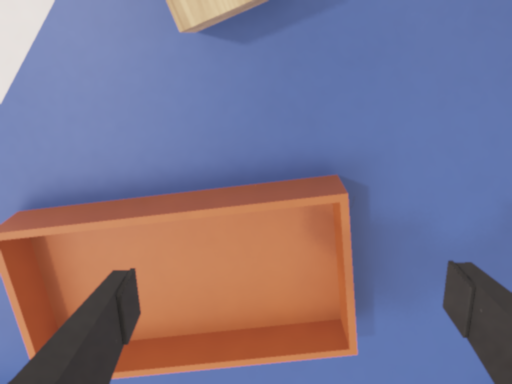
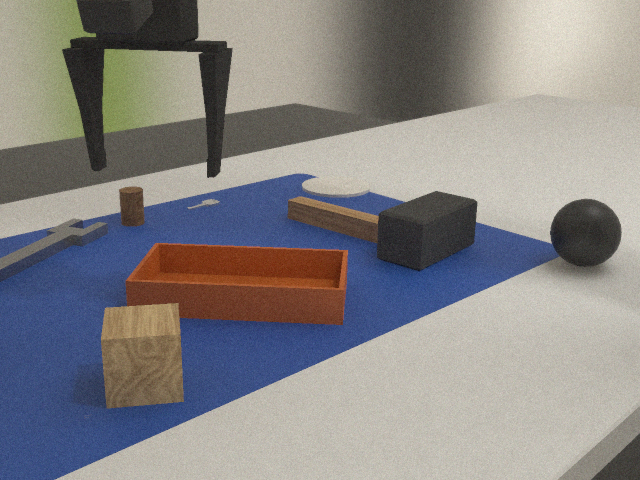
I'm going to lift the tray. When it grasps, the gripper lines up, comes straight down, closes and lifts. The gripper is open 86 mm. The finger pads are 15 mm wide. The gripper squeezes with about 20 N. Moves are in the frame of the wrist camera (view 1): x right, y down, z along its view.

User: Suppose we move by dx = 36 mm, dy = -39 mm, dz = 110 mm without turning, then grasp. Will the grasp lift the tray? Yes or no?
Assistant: No

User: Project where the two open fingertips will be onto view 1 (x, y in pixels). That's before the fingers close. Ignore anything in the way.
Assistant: (260, 170) and (426, 166)

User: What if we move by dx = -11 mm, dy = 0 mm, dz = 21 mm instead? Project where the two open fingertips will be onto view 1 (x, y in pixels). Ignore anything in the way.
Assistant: (122, 277) and (386, 271)

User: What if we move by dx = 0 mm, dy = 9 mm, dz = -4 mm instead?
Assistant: (134, 328) and (451, 321)

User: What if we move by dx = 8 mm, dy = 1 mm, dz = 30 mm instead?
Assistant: (182, 275) and (431, 269)

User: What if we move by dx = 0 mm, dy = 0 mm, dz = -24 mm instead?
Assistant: (112, 312) and (487, 304)
